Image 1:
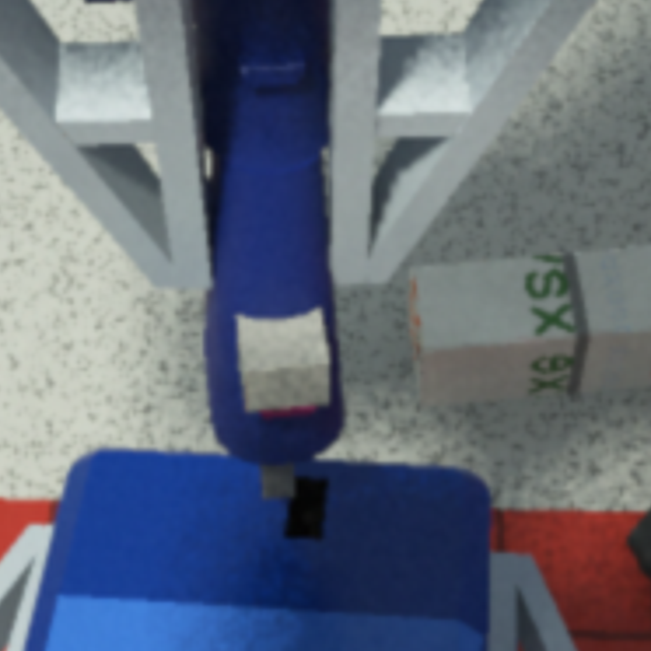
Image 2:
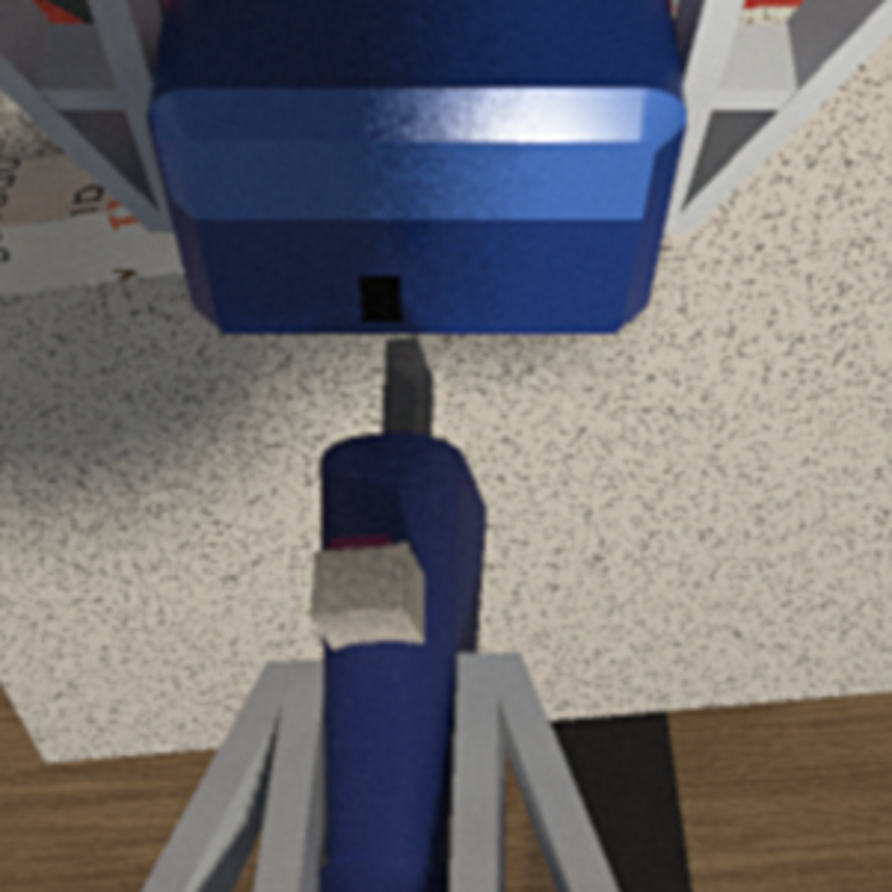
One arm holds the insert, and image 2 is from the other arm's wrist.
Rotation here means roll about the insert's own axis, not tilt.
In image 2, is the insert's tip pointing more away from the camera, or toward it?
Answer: away
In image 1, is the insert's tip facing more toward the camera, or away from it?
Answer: away
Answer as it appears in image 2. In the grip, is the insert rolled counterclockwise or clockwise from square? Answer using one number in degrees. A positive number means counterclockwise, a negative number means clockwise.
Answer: 5
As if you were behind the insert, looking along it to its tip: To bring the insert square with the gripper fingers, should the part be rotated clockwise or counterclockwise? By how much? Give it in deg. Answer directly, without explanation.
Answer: 5 degrees clockwise
